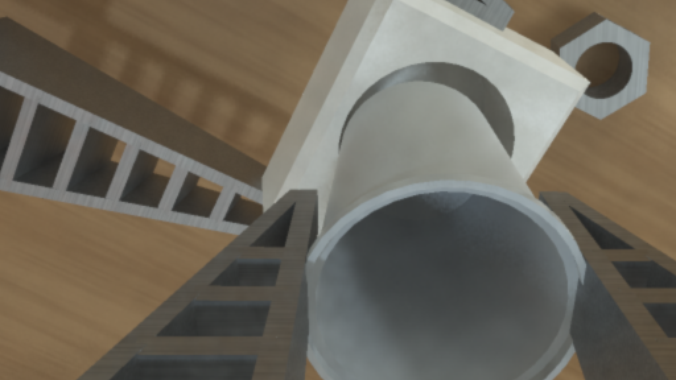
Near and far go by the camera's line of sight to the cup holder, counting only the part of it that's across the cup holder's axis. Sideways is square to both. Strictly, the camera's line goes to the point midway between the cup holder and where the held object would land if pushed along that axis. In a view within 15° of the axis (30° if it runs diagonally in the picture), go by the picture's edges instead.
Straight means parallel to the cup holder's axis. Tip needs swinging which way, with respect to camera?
Toward the camera.
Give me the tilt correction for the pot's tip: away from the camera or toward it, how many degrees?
Toward the camera, 5°
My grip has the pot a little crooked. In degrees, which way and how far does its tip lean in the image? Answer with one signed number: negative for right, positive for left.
-6°
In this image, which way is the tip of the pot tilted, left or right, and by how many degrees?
Right, 6 degrees
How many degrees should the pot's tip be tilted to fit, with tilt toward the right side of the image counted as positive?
-6°
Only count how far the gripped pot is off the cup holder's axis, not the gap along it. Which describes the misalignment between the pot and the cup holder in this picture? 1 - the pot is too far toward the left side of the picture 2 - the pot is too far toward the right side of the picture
1
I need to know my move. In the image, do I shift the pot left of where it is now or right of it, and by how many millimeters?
Right of it, 2 mm
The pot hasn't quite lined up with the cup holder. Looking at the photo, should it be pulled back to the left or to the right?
It should be pulled back to the right.
